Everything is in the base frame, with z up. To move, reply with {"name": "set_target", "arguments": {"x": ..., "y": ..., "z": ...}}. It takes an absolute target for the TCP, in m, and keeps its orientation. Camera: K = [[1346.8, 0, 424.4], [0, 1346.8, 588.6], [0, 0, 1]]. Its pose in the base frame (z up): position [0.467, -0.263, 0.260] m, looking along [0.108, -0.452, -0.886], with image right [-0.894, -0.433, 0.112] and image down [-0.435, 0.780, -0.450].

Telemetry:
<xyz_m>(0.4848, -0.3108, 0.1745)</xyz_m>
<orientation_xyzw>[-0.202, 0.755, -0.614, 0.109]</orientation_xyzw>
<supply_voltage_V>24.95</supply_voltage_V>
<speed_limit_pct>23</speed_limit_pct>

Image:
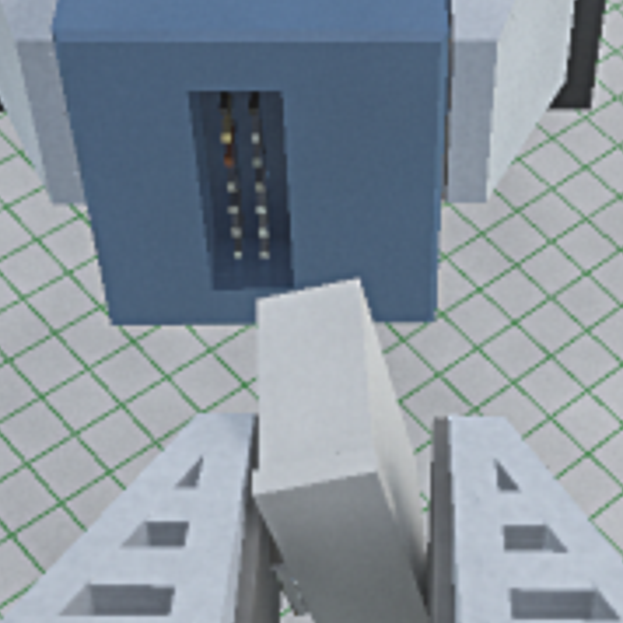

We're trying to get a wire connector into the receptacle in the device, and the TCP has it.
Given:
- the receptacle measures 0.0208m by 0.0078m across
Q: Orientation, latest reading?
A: [-0.202, 0.755, -0.614, 0.109]

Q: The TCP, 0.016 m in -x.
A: {"name": "set_target", "arguments": {"x": 0.4688, "y": -0.3108, "z": 0.1745}}

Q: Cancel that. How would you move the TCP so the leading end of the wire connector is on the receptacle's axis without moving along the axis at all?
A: {"name": "set_target", "arguments": {"x": 0.4921, "y": -0.3067, "z": 0.1729}}
